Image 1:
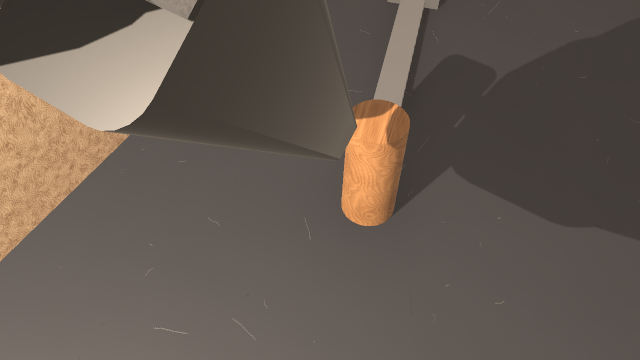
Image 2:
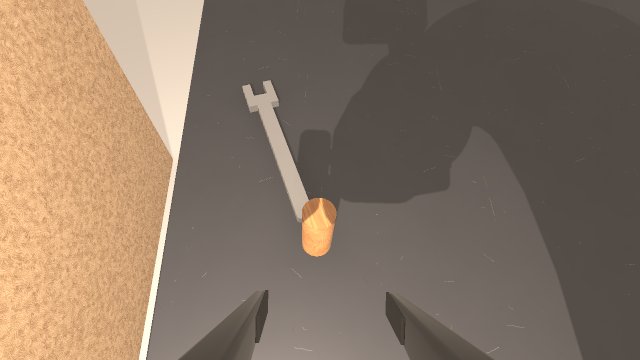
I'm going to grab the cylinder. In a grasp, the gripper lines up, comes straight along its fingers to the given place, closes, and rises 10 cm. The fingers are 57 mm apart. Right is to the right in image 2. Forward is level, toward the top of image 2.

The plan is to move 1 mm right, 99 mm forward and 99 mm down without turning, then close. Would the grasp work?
Yes
